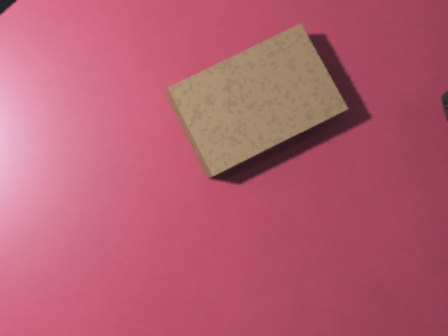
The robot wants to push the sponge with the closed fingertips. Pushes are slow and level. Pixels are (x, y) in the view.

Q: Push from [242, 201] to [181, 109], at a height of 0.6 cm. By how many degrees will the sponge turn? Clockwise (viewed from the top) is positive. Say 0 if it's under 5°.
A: 45

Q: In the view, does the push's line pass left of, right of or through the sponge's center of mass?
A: Left of it

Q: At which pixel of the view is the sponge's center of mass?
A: [253, 102]

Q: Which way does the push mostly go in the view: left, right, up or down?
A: up
